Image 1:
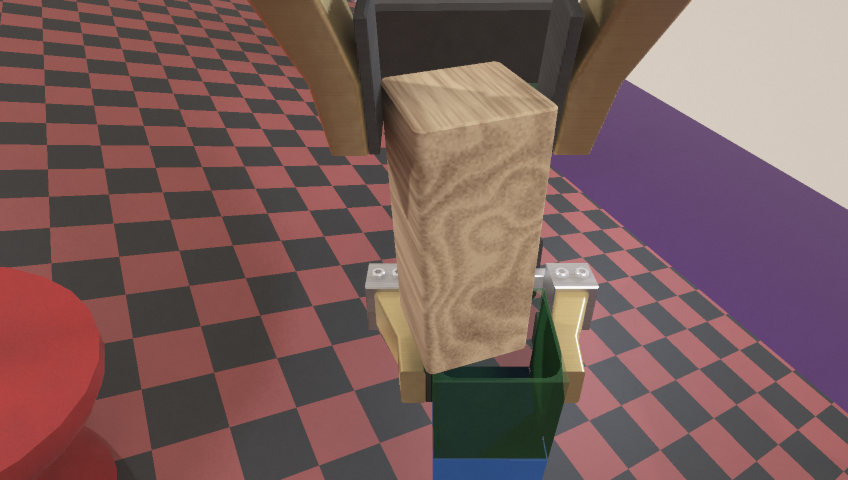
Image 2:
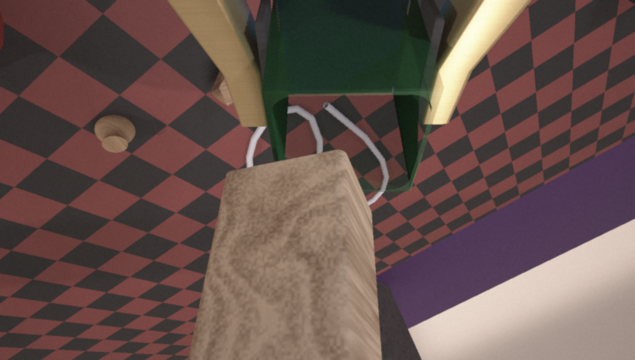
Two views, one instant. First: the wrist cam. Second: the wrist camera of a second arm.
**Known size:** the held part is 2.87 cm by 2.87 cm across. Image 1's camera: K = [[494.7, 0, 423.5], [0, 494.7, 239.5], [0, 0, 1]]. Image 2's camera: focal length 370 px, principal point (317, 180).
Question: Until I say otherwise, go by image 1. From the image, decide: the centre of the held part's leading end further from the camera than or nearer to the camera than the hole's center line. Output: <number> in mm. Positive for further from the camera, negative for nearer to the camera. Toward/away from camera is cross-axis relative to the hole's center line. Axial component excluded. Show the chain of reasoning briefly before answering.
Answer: Image 1: leading end at (459, 324), hole at (494, 329)
Image 2: leading end at (303, 193), hole at (348, 150)
Let g be the gap along the axis, d the offset away from image 1's camera, and s the offset to the right in image 1
s ≈ -10.3 mm
In image 1 it looks 0.2 mm out along the axis: 0.67 g + 0.74 d + 0.04 s = 0.2
In image 2 it looks 9.9 mm out along the axis: 0.76 g - 0.63 d + 0.15 s = 9.9
Solving: g = 9.0 mm, d = -7.3 mm
Answer: -7.3
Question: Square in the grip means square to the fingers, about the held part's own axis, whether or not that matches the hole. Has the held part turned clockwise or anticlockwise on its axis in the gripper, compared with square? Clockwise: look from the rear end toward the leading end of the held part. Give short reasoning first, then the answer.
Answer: Across its leading end, its midline runs from (414, 336) to (503, 312)
Square in the fingers, that would run from (412, 325) to (508, 323)
So it's rolled about 18° anticlockwise
Answer: Anticlockwise
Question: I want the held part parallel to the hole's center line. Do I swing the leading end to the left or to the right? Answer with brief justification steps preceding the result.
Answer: Leading end at (459, 324)
50 mm back along its center line: (461, 174)
If it were straight, that would be at (467, 173)
The difference has a component of 5.9 px to the left
At about 4.42 px/mm, that's 5.9 / 4.42 = 1.3 mm
Its rear end leans asin(1.3 / 50) = 1° that way, so its leading end points to the right
Answer: Left
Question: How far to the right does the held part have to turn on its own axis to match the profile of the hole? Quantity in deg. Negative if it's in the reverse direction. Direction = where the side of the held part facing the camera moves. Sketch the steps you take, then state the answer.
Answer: Across its leading end, its midline runs from (414, 336) to (503, 312)
Matched to the hole, that would run from (412, 325) to (508, 323)
So it's rolled about 18° to the right
Answer: -18
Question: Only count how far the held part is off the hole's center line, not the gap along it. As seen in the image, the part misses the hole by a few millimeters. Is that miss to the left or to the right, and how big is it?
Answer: To the left, 10.3 mm
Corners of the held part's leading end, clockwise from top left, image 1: (401, 303), (485, 282), (525, 347), (429, 375)
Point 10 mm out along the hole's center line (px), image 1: (496, 307)
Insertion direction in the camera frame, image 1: [0.01, 0.79, 0.62]
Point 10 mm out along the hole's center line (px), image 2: (350, 183)
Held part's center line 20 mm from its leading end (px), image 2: (299, 270)
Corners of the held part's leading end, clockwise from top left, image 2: (226, 171), (342, 148), (370, 212), (275, 226)
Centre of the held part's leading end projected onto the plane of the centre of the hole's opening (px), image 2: (304, 165)
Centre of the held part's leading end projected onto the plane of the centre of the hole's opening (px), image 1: (458, 344)
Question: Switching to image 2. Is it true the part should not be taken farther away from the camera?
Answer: Yes
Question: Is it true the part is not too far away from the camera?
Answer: No
